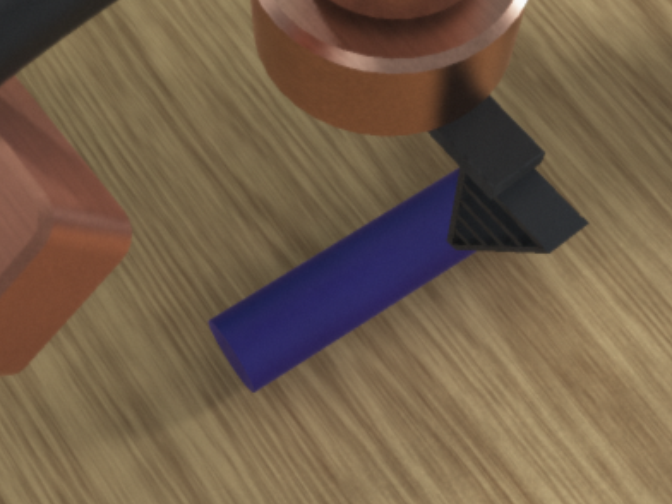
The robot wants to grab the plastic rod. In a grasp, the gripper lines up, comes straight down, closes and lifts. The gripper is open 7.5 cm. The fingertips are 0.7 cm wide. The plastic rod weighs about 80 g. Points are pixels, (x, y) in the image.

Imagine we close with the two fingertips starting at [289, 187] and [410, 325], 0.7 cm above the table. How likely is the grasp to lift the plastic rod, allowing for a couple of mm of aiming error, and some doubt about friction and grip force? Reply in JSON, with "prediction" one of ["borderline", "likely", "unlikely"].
{"prediction": "likely"}
